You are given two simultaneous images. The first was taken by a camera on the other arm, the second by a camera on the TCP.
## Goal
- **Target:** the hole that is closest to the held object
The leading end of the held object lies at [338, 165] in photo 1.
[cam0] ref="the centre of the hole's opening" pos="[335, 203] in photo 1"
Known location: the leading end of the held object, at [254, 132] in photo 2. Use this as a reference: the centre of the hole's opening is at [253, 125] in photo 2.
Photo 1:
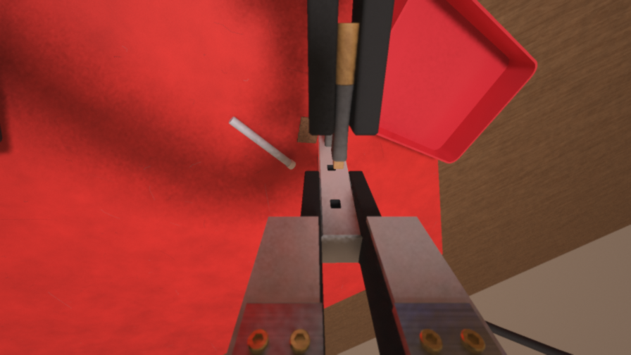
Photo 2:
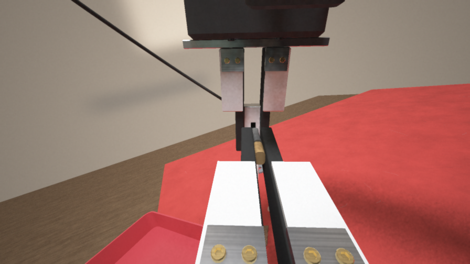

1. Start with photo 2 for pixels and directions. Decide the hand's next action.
It's lined up and straight, so guide it straight in.
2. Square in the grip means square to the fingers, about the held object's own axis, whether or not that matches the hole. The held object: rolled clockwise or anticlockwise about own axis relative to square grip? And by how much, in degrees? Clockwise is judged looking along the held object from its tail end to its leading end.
0°
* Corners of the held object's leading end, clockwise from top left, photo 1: [332, 161], [342, 161], [343, 169], [333, 169]
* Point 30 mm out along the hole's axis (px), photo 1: [339, 140]
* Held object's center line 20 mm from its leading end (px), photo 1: [341, 114]
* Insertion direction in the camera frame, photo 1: [0.00, 0.83, 0.56]
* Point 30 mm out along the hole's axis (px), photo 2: [255, 136]
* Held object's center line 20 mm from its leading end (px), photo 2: [256, 141]
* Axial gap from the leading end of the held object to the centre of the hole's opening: 19.5 mm
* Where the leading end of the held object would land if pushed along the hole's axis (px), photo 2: [253, 125]
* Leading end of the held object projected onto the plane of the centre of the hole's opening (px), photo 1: [335, 203]
